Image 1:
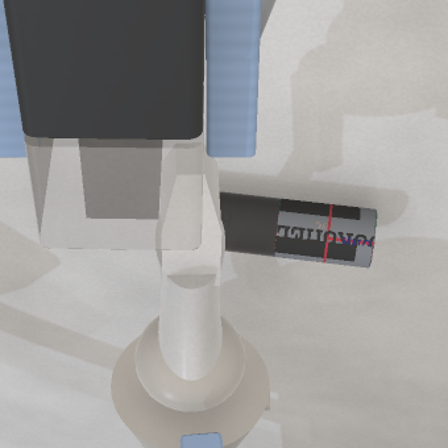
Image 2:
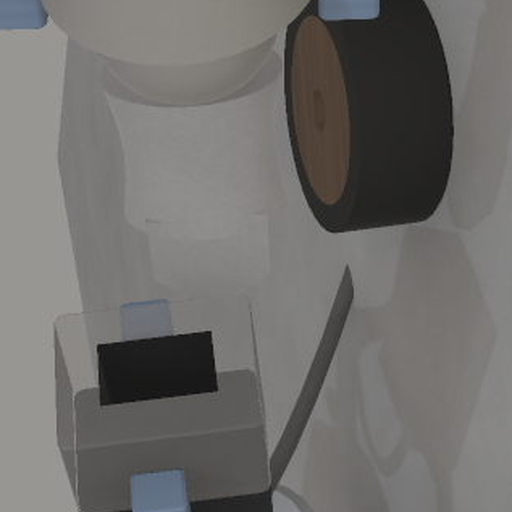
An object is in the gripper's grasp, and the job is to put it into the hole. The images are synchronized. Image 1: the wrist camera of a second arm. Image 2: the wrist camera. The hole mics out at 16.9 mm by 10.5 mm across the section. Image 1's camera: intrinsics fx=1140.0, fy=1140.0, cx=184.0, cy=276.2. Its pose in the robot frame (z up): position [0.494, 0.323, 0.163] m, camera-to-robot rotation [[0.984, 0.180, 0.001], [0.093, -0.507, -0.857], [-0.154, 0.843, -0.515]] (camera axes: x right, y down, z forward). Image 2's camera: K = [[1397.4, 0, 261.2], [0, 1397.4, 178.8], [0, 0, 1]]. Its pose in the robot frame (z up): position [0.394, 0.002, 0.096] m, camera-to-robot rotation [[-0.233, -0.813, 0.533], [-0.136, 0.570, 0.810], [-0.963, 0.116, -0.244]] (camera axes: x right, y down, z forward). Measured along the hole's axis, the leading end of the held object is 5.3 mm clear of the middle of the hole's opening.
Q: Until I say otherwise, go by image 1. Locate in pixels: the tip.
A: (190, 158)
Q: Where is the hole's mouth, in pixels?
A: (125, 177)
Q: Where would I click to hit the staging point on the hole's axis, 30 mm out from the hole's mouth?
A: (133, 303)
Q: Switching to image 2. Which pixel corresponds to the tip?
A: (215, 285)
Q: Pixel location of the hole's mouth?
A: (156, 367)
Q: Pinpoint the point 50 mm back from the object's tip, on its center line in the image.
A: (187, 40)
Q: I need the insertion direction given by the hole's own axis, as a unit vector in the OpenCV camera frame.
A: [0.04, 0.64, 0.77]
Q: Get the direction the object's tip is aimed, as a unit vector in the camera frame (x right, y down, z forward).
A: [0.04, 0.64, 0.77]
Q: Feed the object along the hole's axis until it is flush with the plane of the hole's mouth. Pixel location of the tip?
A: (217, 306)
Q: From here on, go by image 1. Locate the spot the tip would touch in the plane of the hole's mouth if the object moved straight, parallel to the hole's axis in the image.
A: (190, 133)
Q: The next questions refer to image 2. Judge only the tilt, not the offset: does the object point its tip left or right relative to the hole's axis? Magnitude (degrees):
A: 0 degrees
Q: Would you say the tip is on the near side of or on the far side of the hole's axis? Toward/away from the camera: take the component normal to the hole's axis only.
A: far side
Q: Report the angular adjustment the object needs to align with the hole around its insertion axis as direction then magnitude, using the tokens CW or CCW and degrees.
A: CCW 3
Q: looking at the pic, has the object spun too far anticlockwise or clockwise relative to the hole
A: clockwise
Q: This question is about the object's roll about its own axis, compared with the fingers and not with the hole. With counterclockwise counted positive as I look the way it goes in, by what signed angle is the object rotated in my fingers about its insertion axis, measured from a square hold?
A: 4°
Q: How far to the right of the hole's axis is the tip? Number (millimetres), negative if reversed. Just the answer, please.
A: 10.2
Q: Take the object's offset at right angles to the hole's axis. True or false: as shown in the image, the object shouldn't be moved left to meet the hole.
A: False
